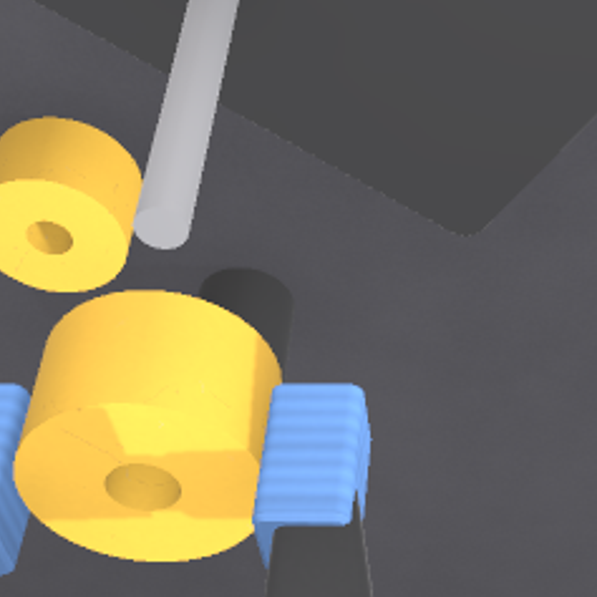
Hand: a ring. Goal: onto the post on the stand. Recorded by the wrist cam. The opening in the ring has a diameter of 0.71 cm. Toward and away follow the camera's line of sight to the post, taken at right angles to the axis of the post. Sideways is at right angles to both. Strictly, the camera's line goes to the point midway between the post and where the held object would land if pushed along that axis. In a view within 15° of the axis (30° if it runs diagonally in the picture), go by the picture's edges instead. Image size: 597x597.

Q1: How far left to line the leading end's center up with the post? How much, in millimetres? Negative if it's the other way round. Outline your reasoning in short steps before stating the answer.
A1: Leading end at (165, 373), post at (160, 228)
Gap along the axis ≈ 19.7 mm
Pushed straight on, it lands at (192, 241)
Its miss has a component of 34.0 px right
Scale that way ≈ 9.41 px/mm
Offset = 34.0 / 9.41 = 3.6 mm
Final answer: +3.6

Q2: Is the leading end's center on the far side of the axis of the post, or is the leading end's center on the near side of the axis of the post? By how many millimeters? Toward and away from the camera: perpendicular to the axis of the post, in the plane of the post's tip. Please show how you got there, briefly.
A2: Leading end at (165, 373), post at (160, 228)
Gap along the axis ≈ 19.7 mm
Pushed straight on, it lands at (192, 241)
Its miss has a component of 5.1 px to the far side
Scale that way ≈ 6.53 px/mm
Offset = 5.1 / 6.53 = 0.8 mm
Final answer: Far side, 0.8 mm

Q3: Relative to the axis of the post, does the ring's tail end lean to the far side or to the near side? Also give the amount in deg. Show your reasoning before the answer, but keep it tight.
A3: If it were straight, the ring would be seen about 49° from end-on
It's seen about 47° from end-on
Its tail end leans 49 - 47 = 2° to the near side, so its leading end points to the far side
Final answer: Near side, 2°

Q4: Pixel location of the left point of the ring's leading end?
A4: (45, 348)

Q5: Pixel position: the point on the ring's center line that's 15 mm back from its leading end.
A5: (143, 486)

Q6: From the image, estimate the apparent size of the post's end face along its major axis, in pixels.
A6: 57 px

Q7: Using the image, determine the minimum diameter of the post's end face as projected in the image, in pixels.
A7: 39 px

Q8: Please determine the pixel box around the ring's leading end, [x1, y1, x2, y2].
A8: [44, 288, 281, 449]

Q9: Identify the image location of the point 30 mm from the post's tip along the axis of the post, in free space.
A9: (111, 439)

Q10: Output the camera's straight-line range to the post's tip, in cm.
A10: 16.4 cm

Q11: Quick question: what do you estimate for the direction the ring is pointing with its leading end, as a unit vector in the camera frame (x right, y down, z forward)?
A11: [-0.04, -0.75, 0.66]

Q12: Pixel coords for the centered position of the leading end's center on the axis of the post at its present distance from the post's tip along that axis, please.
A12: (130, 360)
